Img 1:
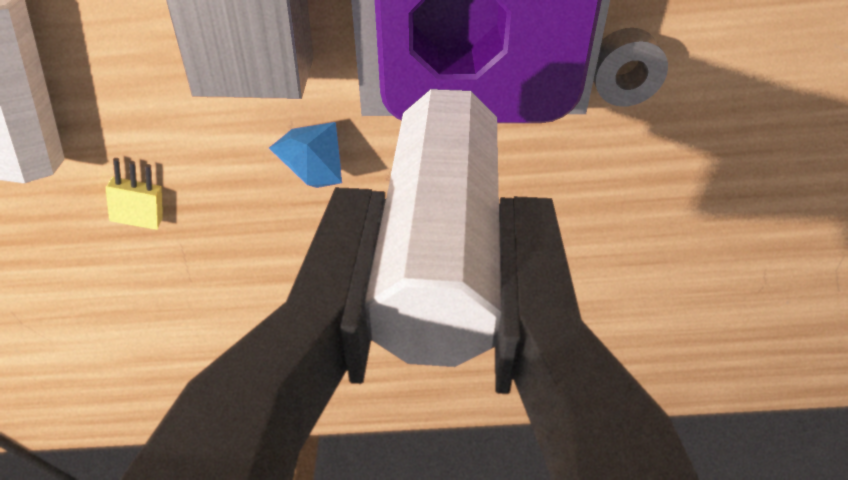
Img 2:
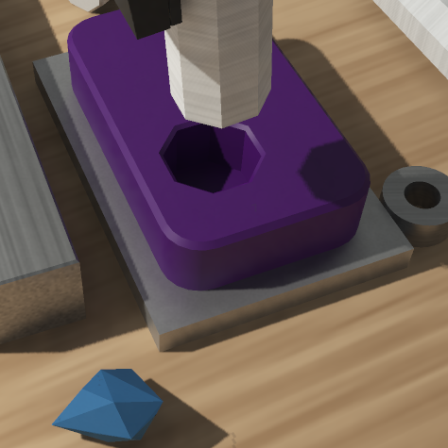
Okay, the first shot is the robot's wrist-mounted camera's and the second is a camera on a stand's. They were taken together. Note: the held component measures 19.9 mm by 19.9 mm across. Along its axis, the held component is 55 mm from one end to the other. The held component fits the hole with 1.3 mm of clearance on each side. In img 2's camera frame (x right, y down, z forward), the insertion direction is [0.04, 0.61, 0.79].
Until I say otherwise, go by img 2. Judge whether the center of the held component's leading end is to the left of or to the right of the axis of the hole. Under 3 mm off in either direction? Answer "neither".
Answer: neither
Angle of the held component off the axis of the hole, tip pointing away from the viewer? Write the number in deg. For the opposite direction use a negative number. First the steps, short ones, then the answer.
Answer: If it were straight, the held component would be seen about 46° from end-on
It's seen about 44° from end-on
Its rear end leans 46 - 44 = 2° toward the viewer, so its tip points away from the viewer
So: +2
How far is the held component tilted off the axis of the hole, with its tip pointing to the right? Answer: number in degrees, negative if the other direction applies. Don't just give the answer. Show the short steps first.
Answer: Tip at (220, 93)
20 mm back along its center line: (217, 23)
If it were straight, that would be at (226, 20)
The difference has a component of 8.2 px to the left
At about 5.06 px/mm, that's 8.2 / 5.06 = 1.6 mm
Its rear end leans asin(1.6 / 20) = 5° that way, so its tip points to the right
So: +5
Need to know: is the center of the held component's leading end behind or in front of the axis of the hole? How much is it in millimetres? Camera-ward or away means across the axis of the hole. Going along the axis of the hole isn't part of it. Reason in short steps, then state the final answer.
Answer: Img 2: tip at (220, 93), hole at (212, 153)
Img 1: tip at (449, 129), hole at (459, 33)
Let g be the gap along the axis, d the offset away from img 2's camera, and s the offset to the right in img 2
s ≈ 1.0 mm
In img 2 it looks 12.9 mm out along the axis: 0.68 g + 0.74 d = 12.9
In img 1 it looks 19.3 mm out along the axis: 0.41 g - 0.74 d + 0.54 s = 19.3
Solving: g = 29.0 mm, d = -9.3 mm
So: In front, 9.3 mm
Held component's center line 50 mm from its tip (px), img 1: (434, 303)
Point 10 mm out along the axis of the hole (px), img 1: (461, 51)
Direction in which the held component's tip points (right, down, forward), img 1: [0.08, -0.68, 0.73]
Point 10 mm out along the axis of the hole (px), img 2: (214, 124)
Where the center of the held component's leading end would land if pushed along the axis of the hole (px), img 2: (214, 181)
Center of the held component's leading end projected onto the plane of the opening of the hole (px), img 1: (444, 67)
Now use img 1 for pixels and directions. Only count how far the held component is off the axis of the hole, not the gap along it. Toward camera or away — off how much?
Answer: 8.4 mm away from the camera.
